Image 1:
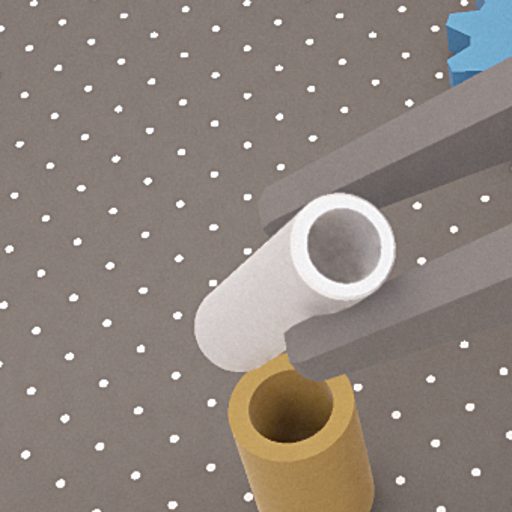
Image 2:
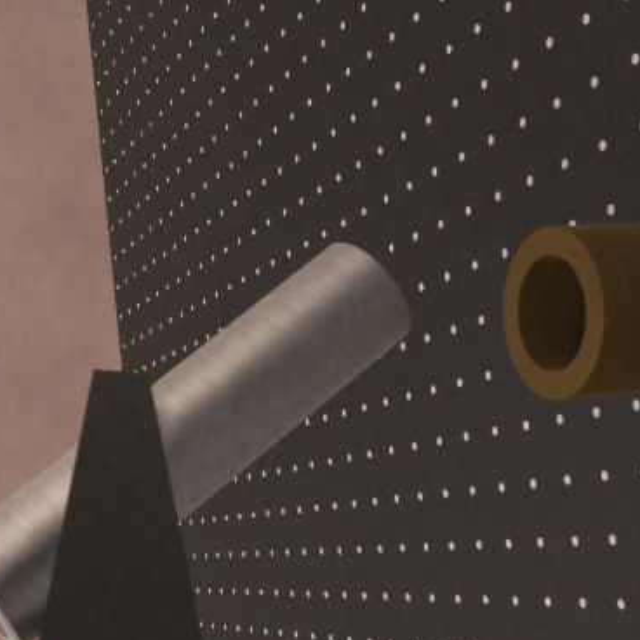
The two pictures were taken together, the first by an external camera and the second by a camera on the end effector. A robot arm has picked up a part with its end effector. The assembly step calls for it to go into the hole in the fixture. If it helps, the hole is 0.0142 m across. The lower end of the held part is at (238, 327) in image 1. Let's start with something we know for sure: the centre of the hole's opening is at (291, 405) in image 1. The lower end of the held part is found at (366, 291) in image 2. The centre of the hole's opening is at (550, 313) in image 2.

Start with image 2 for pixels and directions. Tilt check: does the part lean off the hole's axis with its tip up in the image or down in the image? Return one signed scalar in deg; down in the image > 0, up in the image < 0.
-32.5

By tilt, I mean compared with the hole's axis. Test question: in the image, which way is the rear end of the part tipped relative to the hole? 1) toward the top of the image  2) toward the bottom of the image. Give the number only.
2

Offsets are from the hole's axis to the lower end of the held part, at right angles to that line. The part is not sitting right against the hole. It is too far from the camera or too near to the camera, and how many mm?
Too far from the camera, by 3.3 mm.

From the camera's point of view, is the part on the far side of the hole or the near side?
The far side

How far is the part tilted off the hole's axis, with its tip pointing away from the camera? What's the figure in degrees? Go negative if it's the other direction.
5.0

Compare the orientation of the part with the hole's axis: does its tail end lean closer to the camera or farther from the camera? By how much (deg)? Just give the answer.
closer, 5.0 degrees

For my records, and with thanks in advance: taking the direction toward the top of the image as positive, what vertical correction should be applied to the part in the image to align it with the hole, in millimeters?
-3.8 mm

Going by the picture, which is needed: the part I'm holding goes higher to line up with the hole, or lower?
lower

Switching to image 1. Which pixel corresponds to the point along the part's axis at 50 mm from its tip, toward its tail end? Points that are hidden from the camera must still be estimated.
(325, 260)

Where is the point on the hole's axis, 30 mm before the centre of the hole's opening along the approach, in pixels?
(262, 304)

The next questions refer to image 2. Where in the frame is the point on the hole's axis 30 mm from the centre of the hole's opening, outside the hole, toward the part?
(323, 325)

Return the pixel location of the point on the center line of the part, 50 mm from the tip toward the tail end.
(41, 553)

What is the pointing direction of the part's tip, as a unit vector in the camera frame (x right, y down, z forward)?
[0.76, -0.59, 0.27]

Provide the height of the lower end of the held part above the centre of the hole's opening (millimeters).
22.7 mm

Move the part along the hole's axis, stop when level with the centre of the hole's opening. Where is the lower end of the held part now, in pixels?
(534, 283)

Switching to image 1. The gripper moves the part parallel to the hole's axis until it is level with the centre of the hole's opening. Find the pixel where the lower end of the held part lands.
(261, 403)

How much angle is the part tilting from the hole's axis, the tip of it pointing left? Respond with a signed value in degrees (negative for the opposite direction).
15.9

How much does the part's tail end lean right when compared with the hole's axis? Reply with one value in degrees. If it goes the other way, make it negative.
15.9
